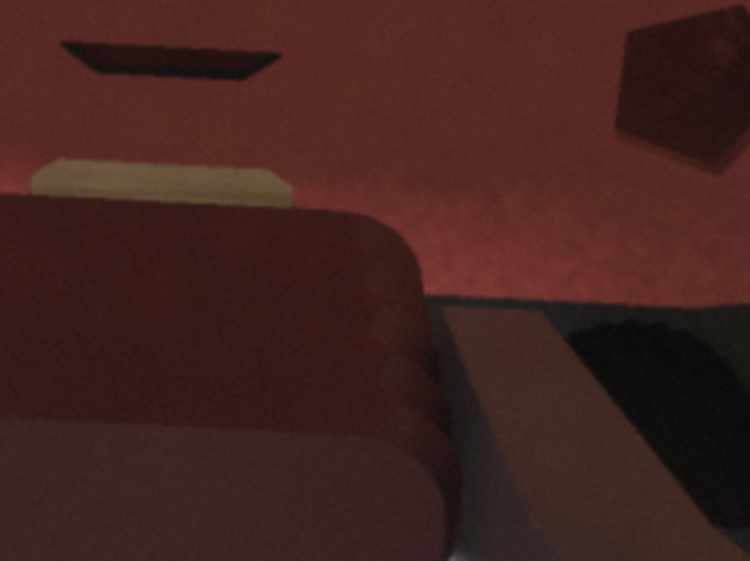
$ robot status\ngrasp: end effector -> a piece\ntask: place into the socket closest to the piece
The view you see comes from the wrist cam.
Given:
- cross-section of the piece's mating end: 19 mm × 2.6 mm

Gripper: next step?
It's lined up and straight, so push it straight in.

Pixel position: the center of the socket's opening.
(170, 62)

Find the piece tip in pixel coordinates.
(163, 177)

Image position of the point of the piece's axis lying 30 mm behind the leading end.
(149, 430)

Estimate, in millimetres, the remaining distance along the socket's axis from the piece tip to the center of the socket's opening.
20.3 mm

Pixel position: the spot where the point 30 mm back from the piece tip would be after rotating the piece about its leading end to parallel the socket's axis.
(148, 428)

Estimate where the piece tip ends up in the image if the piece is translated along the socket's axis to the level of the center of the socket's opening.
(169, 62)
